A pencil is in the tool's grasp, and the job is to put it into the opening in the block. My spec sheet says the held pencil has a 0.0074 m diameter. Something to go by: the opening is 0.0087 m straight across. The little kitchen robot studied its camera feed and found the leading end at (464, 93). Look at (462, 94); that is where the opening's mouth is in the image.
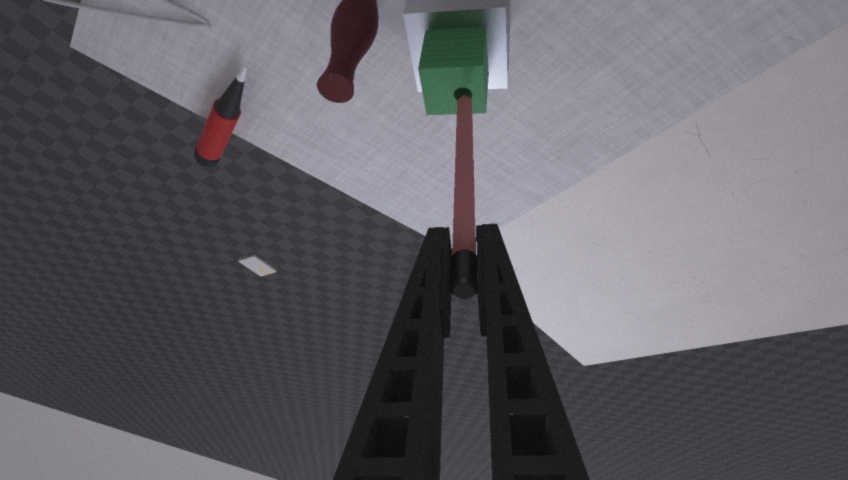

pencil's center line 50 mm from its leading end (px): (464, 141)
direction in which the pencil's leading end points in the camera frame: [0.06, -0.58, 0.81]
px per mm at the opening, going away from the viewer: 1.7
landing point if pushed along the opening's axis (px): (465, 91)
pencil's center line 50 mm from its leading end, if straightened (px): (455, 175)
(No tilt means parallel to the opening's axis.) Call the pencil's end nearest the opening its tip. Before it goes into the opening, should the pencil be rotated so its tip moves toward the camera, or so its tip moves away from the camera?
It should be rotated so its tip moves toward the camera.
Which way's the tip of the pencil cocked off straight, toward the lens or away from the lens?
Away
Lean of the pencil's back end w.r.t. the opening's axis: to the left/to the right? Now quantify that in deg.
right, 2°
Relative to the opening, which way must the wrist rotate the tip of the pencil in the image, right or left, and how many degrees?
Right, 2 degrees
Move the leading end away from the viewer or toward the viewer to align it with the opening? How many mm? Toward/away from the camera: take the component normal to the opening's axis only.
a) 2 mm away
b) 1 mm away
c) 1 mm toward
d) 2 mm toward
a
